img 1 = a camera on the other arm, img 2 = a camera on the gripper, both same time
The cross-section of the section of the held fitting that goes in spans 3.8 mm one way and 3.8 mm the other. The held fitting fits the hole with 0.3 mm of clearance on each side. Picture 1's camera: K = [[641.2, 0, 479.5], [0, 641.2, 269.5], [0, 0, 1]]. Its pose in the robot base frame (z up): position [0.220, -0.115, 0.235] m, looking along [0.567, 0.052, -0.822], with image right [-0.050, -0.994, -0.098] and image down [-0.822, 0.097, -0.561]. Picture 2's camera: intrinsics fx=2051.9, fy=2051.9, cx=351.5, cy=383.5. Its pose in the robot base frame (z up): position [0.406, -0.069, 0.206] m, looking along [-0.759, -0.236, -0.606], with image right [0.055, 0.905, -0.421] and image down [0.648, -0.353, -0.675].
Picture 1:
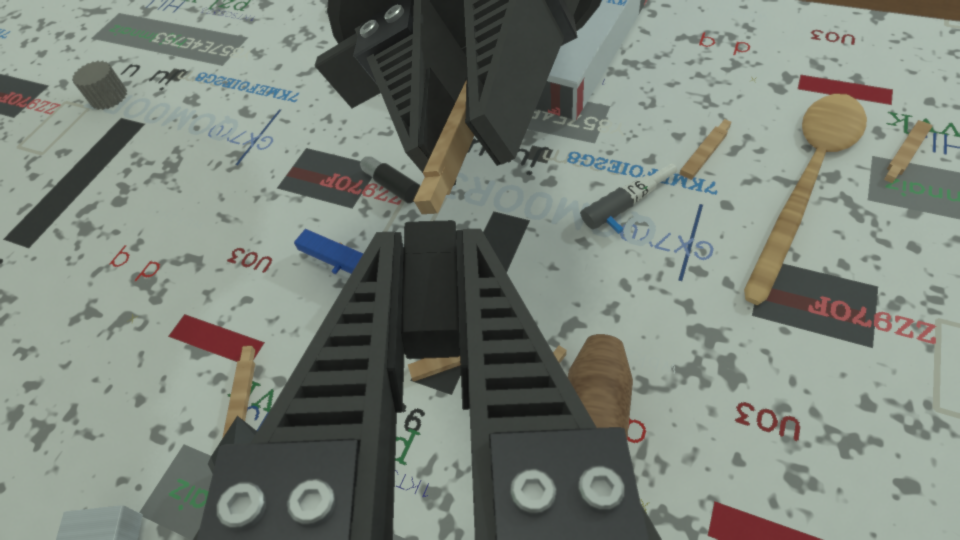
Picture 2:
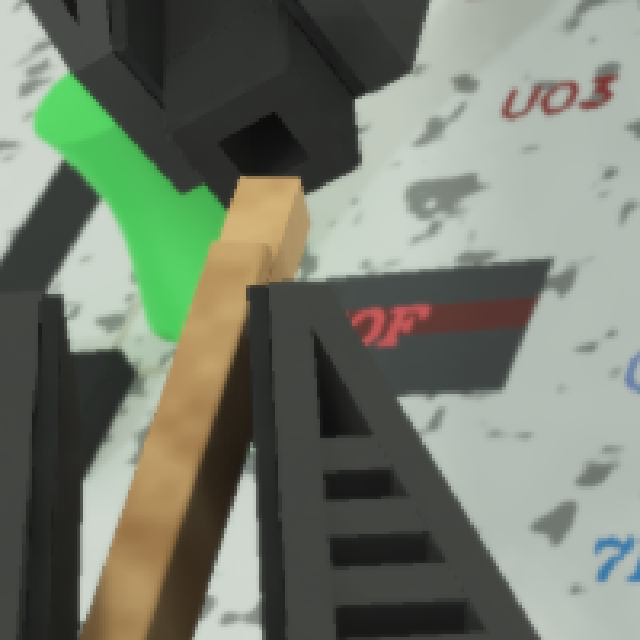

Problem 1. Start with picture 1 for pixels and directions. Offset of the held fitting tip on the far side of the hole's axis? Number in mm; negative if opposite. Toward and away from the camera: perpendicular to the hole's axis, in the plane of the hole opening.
-0.6

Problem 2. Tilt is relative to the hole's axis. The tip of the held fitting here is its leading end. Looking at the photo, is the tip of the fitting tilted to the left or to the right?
To the left.

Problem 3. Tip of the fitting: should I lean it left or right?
Right.

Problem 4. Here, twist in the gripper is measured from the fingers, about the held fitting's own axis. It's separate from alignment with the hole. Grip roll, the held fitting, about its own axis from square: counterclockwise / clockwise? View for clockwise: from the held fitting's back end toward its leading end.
counterclockwise

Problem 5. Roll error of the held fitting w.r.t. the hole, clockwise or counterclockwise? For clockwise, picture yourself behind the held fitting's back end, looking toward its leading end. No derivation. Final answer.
clockwise
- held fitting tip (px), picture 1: x=425, y=207
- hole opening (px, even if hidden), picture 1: x=431, y=235
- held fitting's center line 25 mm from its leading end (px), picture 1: x=461, y=126
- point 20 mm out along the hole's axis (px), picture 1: x=431, y=162
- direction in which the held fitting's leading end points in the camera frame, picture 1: [-0.27, 0.77, -0.58]
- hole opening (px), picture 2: x=264, y=150
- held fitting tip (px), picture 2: x=276, y=198
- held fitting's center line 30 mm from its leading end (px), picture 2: x=148, y=607
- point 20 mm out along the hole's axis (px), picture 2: x=275, y=354
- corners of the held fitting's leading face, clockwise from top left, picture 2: x=240, y=175, x=300, y=177, x=312, y=221, x=253, y=219
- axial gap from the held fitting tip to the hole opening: 6.7 mm
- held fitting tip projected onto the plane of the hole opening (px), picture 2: x=272, y=136
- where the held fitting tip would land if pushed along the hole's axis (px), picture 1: x=425, y=233

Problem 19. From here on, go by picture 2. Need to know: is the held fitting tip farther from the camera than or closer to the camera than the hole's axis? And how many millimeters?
closer, 1.1 mm

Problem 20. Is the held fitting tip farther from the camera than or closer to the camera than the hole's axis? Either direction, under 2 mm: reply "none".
none
